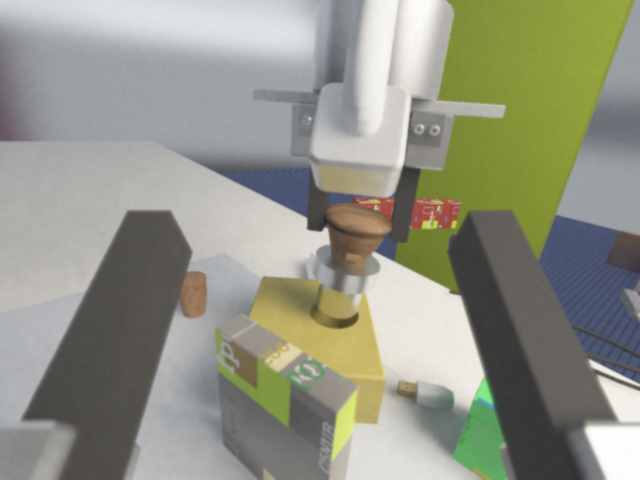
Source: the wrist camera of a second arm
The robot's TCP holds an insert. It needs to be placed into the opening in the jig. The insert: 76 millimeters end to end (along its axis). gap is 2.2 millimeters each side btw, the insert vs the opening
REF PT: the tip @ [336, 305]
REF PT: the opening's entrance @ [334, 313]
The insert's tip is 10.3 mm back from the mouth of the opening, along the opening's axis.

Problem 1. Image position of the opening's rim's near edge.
[332, 327]
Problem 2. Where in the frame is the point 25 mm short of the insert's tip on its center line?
[343, 276]
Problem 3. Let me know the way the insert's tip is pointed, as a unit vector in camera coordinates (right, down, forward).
[-0.19, 0.90, 0.40]
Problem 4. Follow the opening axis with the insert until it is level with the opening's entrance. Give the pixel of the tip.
[335, 317]
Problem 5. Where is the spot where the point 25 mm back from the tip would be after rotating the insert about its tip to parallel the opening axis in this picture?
[339, 275]
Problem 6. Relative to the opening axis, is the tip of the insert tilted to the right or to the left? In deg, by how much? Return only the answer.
Left, 7°
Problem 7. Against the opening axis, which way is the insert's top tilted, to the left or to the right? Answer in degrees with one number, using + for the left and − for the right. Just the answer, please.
-7
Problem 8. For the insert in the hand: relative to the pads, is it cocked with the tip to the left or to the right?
Left
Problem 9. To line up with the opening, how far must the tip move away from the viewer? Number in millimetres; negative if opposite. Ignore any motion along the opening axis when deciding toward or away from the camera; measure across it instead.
4.9
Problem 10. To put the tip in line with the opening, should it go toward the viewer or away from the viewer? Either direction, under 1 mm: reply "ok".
Away
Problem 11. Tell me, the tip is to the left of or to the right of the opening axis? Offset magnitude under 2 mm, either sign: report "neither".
neither
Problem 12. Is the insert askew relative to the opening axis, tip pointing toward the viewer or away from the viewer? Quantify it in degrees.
Away, 1°
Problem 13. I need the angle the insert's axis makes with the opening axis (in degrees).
7°
